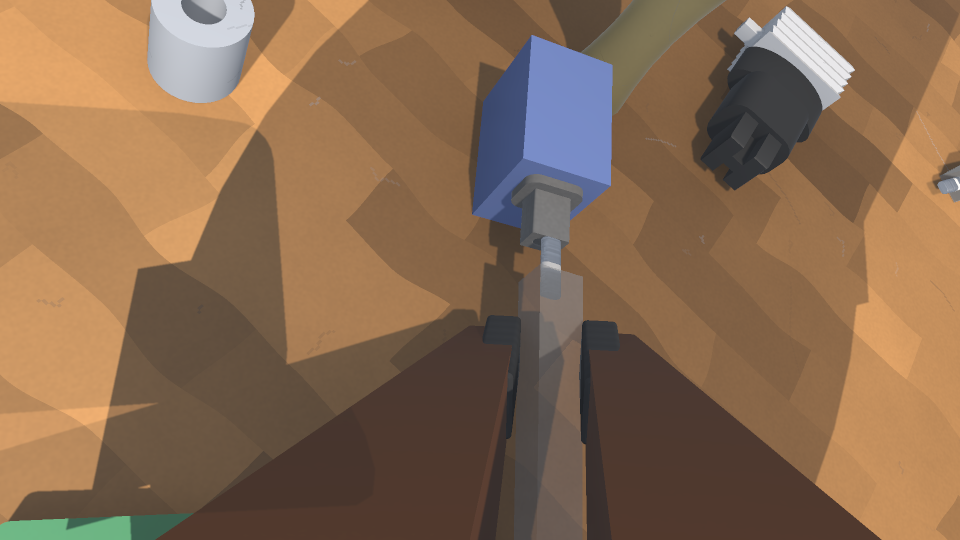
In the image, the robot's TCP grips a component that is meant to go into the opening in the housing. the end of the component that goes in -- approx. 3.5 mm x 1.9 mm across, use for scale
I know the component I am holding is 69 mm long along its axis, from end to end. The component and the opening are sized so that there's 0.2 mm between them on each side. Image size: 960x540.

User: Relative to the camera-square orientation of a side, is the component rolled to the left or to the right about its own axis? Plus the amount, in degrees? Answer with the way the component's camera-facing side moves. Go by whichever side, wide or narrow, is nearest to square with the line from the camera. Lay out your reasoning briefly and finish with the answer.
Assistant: Across its tip, its midline runs from [541, 237] to [559, 243]
Square to the camera, that would run from [540, 240] to [561, 240]
So it's rolled about 31° to the right
Answer: 31 degrees right
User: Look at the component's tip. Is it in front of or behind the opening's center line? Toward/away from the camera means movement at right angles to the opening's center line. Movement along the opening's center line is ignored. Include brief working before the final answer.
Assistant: Tip at [551, 240], opening at [544, 243]
Gap along the axis ≈ 0.2 mm
Pushed straight in, it lands at [551, 239]
Its miss has a component of 4.6 px toward the viewer
Scale that way ≈ 2.79 px/mm
Offset = 4.6 / 2.79 = 1.6 mm
Answer: in front
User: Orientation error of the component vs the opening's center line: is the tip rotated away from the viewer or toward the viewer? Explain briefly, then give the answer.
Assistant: If it were straight, the component would be seen about 62° from end-on
It's seen about 58° from end-on
Its back end leans 62 - 58 = 4° toward the viewer, so its tip points away from the viewer
Answer: away
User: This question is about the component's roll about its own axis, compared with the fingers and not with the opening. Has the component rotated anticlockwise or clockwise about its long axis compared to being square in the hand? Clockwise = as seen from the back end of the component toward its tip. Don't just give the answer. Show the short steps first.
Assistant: Across its tip, its midline runs from [541, 237] to [559, 243]
Square in the fingers, that would run from [540, 240] to [561, 240]
So it's rolled about 30° clockwise
Answer: clockwise
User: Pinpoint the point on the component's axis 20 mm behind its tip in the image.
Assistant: [549, 351]
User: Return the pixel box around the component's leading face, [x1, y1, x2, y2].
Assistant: [541, 236, 560, 244]
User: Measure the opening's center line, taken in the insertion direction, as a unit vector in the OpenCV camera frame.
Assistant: [0.08, -0.90, 0.43]
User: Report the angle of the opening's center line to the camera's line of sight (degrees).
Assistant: 62
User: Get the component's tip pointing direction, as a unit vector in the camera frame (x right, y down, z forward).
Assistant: [0.05, -0.87, 0.49]
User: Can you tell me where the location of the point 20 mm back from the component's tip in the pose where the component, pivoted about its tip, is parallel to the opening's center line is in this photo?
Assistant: [545, 354]
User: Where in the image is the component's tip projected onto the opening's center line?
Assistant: [544, 244]
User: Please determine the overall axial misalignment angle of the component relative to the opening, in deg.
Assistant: 4
